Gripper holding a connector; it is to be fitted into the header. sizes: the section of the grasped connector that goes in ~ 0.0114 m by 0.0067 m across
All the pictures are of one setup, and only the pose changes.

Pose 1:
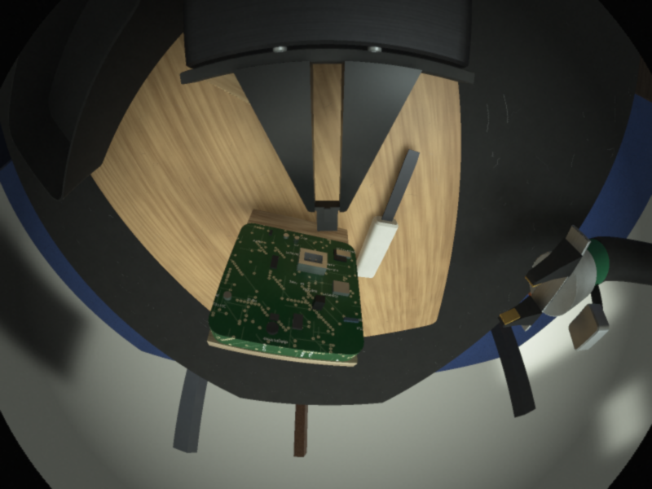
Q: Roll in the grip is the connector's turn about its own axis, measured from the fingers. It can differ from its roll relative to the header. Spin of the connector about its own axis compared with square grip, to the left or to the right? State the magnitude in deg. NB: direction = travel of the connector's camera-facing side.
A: 0°
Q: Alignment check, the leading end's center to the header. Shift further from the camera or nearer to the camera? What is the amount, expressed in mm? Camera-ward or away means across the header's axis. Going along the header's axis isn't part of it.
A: nearer, 1.3 mm
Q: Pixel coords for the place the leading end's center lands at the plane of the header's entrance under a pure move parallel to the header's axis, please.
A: [316, 257]

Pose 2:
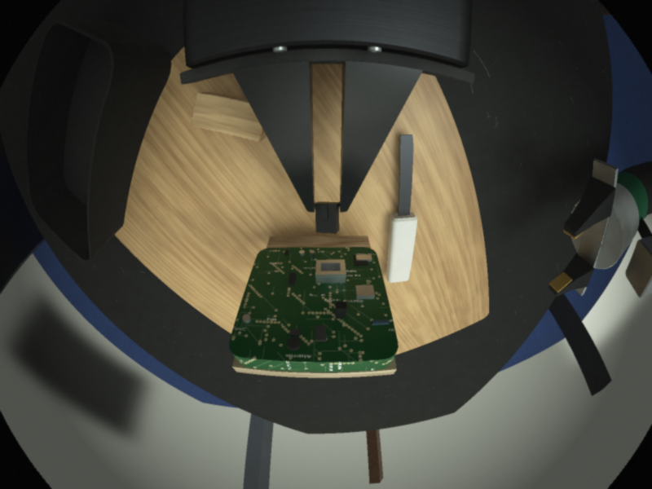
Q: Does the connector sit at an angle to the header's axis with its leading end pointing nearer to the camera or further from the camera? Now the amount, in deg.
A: nearer, 18°
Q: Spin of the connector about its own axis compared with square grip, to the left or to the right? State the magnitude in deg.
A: left, 19°
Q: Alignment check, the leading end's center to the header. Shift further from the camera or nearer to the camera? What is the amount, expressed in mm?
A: nearer, 1.4 mm
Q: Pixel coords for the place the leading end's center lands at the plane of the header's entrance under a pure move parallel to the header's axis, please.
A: [327, 265]

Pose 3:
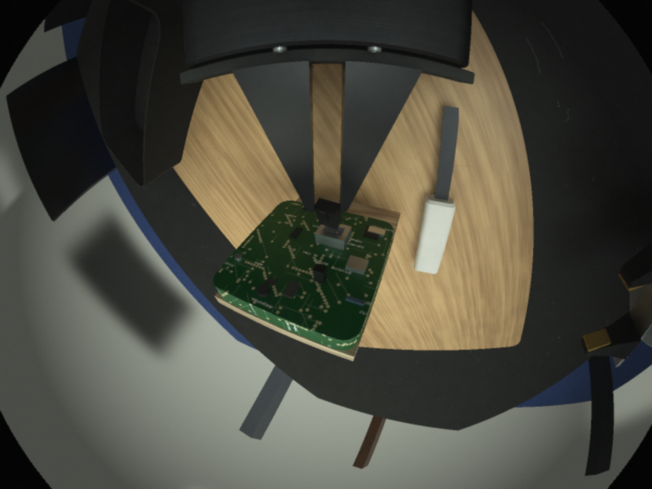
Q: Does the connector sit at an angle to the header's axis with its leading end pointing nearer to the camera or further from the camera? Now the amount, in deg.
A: further, 17°
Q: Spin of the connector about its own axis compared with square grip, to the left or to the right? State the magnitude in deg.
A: left, 26°
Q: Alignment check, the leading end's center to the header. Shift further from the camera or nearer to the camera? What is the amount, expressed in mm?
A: nearer, 2.1 mm
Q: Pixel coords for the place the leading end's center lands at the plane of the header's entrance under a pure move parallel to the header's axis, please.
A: [331, 227]

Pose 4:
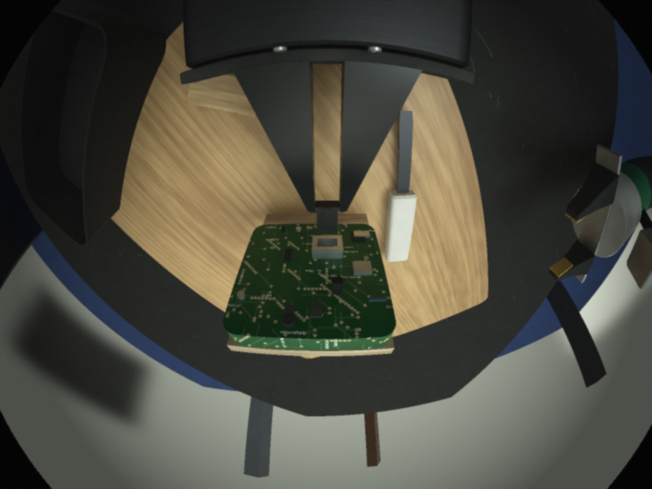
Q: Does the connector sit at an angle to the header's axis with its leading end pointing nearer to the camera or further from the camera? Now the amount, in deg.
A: 0°
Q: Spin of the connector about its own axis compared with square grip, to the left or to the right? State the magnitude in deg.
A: 0°
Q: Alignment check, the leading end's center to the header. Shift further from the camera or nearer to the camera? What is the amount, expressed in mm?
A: 0.0 mm
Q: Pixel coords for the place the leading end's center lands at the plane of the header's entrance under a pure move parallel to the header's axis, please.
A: [327, 242]

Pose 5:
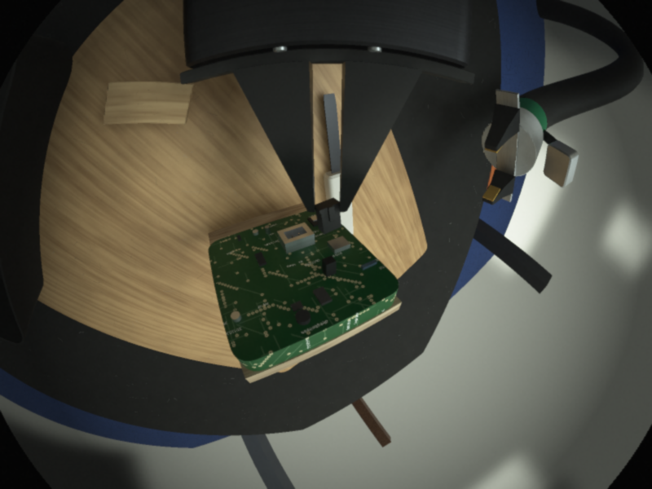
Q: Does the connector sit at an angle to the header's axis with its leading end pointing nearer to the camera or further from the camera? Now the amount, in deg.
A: nearer, 1°
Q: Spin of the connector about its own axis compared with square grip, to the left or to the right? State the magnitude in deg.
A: right, 30°
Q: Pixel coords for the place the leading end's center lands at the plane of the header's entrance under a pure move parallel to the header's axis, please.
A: [330, 231]

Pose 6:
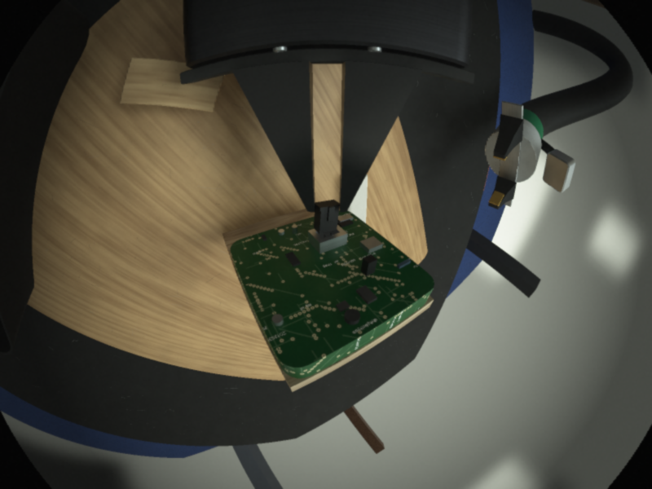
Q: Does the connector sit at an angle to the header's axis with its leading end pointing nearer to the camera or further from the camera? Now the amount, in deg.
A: nearer, 5°
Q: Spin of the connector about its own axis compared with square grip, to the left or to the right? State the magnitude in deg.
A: right, 31°
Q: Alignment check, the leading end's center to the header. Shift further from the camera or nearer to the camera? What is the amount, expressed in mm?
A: nearer, 1.0 mm
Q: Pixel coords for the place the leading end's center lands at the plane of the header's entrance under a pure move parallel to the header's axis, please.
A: [325, 230]

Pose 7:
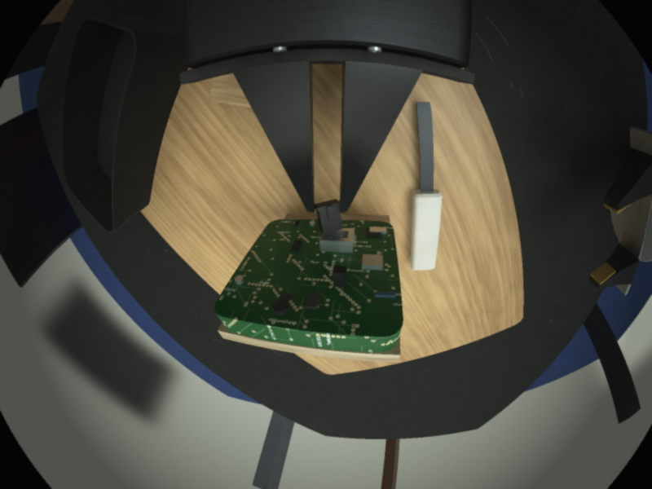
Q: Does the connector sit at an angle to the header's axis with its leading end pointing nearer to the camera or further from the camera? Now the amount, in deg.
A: nearer, 6°
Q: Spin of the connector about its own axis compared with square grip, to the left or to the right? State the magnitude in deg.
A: right, 18°
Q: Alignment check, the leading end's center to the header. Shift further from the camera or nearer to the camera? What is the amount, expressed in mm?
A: nearer, 1.9 mm
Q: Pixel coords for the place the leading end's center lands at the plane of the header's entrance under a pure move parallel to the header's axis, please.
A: [331, 232]

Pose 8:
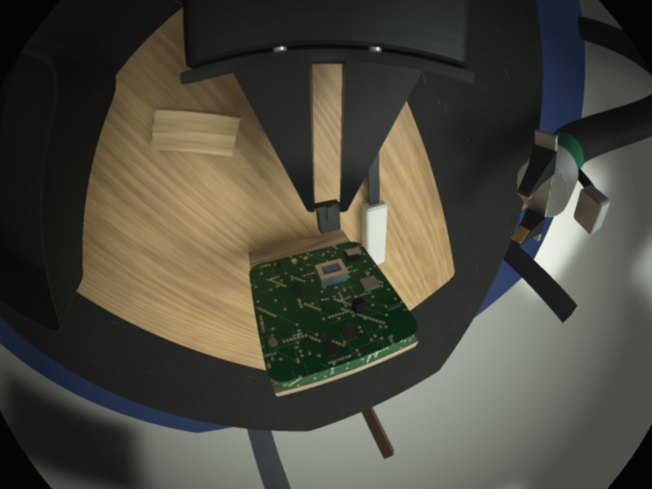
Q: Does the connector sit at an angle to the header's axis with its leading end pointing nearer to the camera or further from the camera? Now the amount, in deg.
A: nearer, 6°
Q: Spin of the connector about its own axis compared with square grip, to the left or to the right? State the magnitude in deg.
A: right, 18°
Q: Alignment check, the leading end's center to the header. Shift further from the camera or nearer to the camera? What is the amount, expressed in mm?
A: nearer, 2.7 mm
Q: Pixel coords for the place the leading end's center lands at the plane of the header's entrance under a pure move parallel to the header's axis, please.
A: [330, 265]
